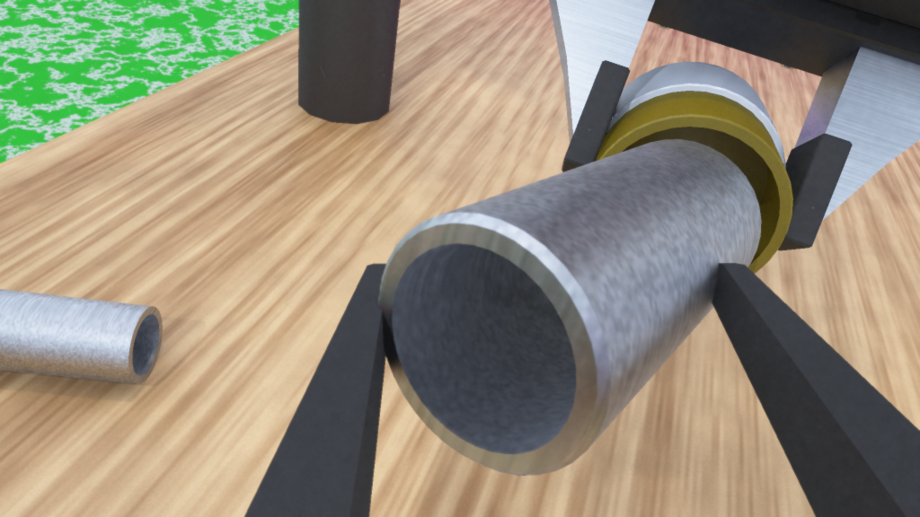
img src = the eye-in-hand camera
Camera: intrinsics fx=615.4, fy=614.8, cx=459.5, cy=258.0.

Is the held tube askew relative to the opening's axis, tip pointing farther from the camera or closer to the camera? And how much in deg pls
11 degrees farther
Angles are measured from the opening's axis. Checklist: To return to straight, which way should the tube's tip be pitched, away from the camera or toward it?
The tip should be pitched 11° toward the camera.
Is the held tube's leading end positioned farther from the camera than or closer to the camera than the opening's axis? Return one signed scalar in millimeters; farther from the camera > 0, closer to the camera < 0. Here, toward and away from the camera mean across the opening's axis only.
-0.6
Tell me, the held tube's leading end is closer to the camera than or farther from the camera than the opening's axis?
closer
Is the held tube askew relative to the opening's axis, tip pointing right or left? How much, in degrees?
18 degrees right
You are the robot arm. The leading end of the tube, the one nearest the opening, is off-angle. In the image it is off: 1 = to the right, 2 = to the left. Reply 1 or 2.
1
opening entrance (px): (682, 212)
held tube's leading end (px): (671, 222)
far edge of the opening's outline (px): (682, 288)
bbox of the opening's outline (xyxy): [593, 126, 779, 288]
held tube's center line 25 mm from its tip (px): (624, 253)
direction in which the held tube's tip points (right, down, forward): [0.60, -0.27, 0.75]
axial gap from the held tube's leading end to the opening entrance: 6.5 mm
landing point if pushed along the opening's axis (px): (671, 210)
